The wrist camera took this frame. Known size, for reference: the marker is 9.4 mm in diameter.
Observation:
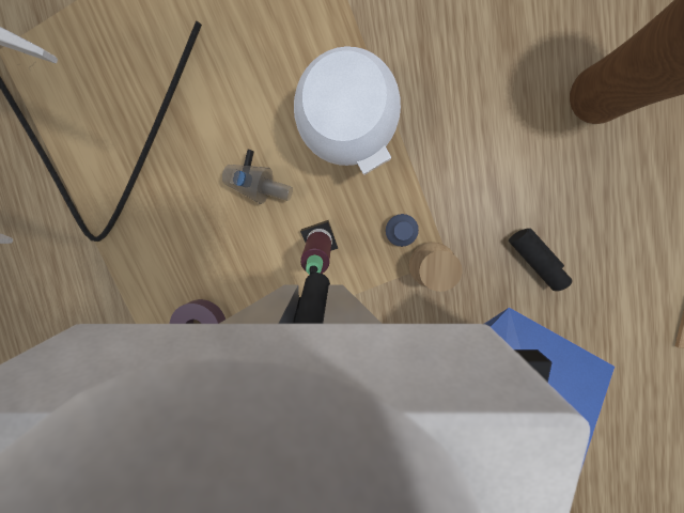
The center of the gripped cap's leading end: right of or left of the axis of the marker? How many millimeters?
3 mm right

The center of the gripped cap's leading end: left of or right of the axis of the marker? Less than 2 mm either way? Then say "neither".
right

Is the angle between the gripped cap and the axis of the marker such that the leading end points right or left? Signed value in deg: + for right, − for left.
0

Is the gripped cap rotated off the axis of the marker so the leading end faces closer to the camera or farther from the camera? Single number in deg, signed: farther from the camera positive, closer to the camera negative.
0

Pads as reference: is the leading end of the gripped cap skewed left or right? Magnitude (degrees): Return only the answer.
0°
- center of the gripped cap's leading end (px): (317, 283)
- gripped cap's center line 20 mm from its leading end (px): (313, 305)
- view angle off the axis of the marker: 28°
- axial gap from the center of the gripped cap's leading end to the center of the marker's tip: 10 mm
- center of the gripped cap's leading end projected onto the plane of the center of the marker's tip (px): (318, 274)
